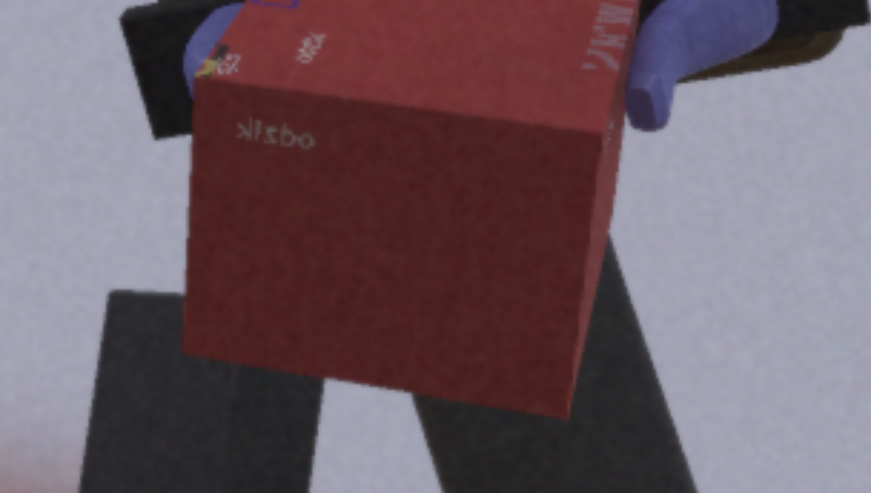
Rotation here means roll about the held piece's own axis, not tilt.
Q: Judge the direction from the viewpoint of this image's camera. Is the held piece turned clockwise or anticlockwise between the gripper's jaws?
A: Clockwise
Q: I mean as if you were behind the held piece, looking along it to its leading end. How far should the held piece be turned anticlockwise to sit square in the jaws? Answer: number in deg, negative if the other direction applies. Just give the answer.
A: -18.1
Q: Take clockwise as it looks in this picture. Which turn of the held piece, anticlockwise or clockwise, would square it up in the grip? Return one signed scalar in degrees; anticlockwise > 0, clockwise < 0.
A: 18.1
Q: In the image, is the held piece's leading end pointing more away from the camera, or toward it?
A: Toward
